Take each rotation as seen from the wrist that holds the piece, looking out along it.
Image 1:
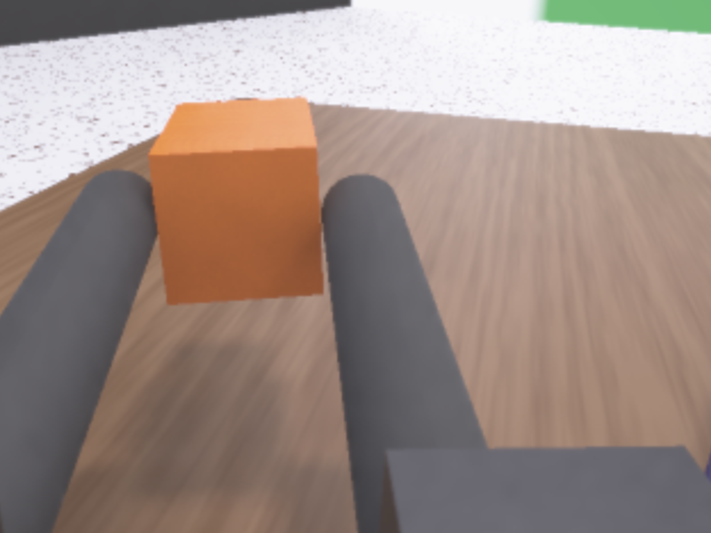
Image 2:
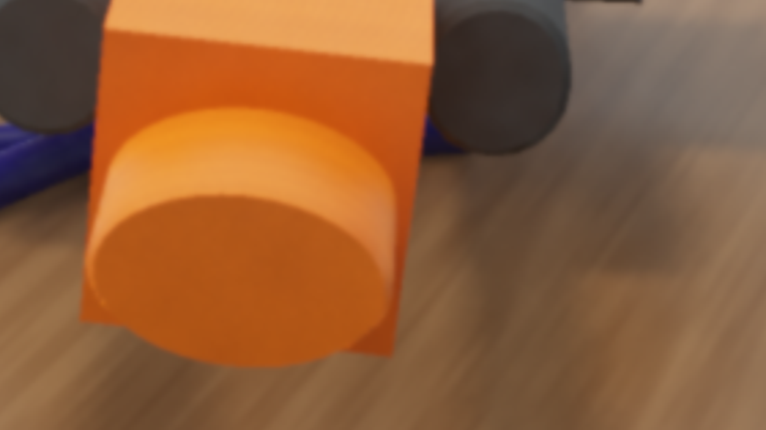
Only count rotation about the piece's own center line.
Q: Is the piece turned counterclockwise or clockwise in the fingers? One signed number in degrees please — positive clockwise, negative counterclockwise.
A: -4
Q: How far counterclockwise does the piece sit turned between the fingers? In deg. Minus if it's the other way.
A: 4
